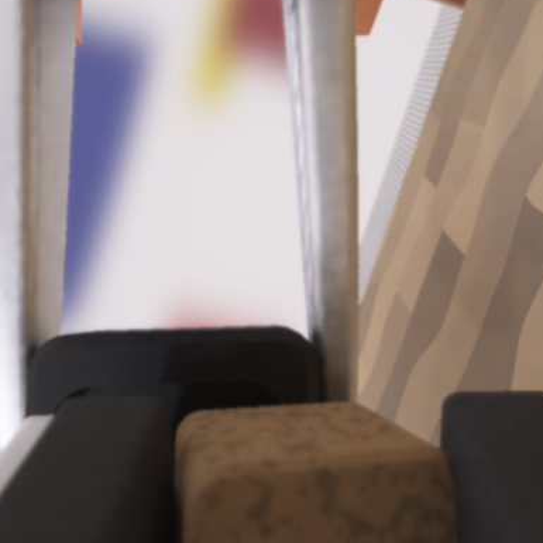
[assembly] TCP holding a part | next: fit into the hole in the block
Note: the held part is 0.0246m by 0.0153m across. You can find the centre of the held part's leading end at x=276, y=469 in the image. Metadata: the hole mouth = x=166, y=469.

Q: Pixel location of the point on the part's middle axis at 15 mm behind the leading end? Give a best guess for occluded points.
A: x=310, y=520

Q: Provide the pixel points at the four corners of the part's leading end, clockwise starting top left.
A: x=183, y=417, x=362, y=405, x=366, y=519, x=180, y=541

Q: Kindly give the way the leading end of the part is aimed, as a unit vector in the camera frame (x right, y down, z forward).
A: [-0.23, 0.16, 0.96]

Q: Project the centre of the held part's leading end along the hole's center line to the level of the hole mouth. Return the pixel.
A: x=276, y=464

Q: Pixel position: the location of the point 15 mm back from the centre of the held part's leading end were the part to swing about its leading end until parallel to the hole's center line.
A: x=281, y=515

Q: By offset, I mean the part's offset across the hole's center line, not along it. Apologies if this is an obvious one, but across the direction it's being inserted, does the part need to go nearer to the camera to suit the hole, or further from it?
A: further

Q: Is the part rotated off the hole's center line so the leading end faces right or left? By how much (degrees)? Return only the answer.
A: left, 11 degrees

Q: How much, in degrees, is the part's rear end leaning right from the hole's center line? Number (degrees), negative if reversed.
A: 11

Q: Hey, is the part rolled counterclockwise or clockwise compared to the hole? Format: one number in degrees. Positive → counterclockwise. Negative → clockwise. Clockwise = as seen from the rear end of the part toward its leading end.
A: -1
